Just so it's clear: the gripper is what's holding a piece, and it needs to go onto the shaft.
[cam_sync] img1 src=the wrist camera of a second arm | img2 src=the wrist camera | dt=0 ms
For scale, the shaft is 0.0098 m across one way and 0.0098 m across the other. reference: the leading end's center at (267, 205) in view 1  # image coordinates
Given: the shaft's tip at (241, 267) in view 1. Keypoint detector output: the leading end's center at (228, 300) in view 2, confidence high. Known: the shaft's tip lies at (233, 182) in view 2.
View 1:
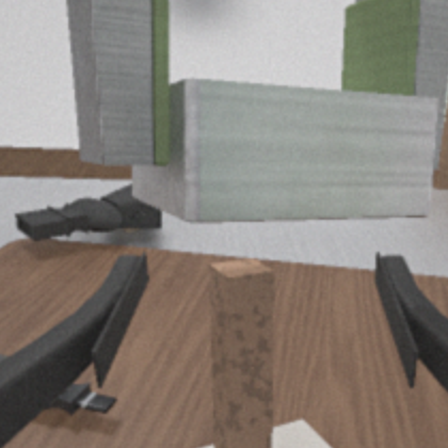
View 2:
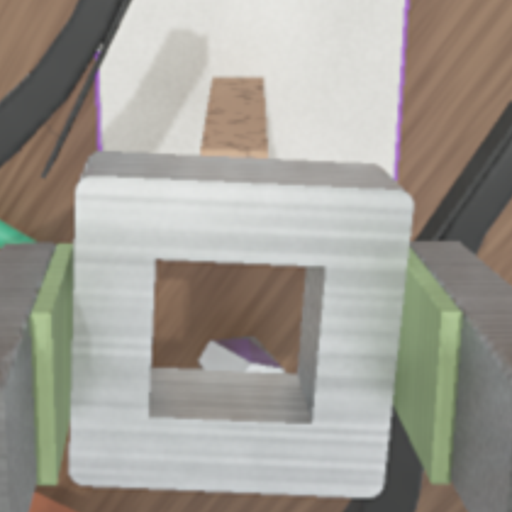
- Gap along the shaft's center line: 14.9 mm
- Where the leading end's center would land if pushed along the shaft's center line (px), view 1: (267, 286)
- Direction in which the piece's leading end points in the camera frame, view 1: [-0.03, 0.98, 0.18]
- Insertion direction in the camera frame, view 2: [0.07, -0.36, 0.93]
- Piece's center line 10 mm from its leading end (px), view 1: (269, 147)
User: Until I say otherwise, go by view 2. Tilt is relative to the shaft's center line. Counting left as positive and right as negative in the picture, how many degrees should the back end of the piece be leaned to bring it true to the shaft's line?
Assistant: 3°
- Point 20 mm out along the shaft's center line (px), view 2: (231, 224)
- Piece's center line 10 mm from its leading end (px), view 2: (232, 323)
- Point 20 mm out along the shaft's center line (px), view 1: (240, 167)
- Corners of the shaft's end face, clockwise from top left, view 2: (200, 149), (268, 150), (266, 215), (199, 214)
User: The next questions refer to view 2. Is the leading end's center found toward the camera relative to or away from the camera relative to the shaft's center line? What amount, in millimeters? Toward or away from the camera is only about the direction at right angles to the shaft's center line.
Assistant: Away, 12.6 mm
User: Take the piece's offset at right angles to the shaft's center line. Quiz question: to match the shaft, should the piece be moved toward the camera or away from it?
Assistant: Toward it
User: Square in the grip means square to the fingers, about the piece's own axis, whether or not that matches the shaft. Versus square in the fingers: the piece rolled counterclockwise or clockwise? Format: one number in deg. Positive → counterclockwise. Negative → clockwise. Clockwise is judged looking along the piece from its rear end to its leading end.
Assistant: -3
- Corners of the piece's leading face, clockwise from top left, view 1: (130, 196), (314, 195), (434, 217), (187, 223)
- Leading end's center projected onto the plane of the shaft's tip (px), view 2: (230, 264)
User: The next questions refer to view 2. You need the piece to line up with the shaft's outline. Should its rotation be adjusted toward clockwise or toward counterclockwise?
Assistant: It should be adjusted toward counterclockwise.
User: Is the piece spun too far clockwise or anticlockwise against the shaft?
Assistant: clockwise
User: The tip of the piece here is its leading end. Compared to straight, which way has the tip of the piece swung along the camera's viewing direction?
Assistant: Away from the camera
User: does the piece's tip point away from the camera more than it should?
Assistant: yes
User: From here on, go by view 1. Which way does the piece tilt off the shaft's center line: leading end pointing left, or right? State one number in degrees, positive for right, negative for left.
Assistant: -1
